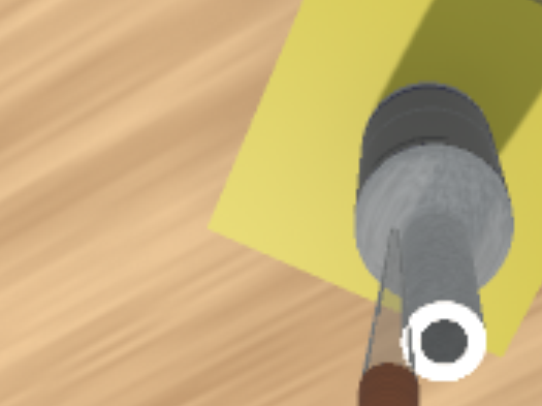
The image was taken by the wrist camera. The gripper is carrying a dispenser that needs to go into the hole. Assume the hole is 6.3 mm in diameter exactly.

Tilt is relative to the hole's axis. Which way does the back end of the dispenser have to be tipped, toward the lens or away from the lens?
Toward the lens

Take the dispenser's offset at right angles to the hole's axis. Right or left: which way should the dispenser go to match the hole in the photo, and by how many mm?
Right, 5.3 mm

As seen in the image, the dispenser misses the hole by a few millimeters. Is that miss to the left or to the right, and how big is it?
To the left, 5.3 mm

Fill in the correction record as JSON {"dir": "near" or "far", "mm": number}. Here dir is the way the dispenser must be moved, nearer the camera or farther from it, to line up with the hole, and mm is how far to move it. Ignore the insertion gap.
{"dir": "far", "mm": 17.4}
